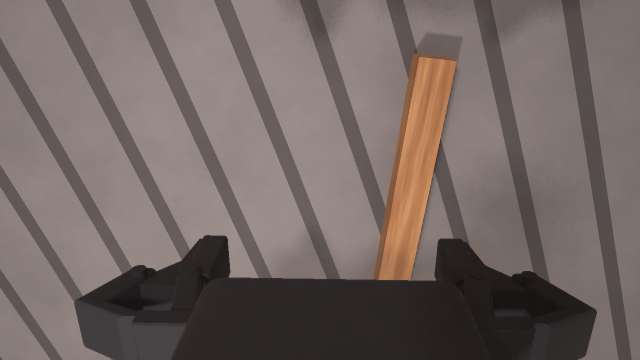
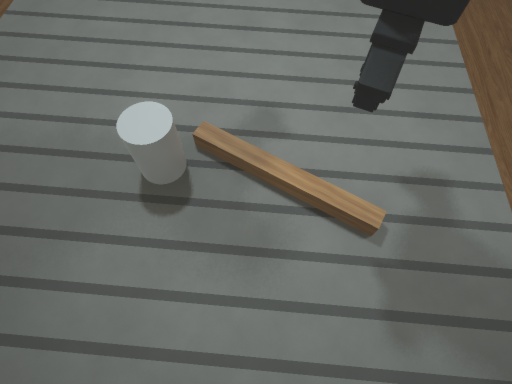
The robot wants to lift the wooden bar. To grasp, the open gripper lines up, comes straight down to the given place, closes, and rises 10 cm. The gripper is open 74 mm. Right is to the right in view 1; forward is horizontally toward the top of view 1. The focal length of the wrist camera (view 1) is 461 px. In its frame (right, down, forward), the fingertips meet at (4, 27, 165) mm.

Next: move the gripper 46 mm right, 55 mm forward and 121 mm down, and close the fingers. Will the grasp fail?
No

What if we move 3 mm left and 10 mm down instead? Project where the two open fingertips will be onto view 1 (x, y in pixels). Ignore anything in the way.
(228, 241) and (423, 244)

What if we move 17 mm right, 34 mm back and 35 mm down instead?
(287, 281) and (449, 283)

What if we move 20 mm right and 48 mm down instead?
(295, 201) and (458, 203)

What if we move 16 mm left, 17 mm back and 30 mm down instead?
(209, 252) and (380, 254)

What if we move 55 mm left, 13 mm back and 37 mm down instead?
(128, 234) and (292, 237)

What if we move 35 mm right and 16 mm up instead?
(326, 281) and (556, 285)

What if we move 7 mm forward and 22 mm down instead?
(239, 211) and (426, 213)

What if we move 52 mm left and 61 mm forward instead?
(51, 82) and (285, 83)
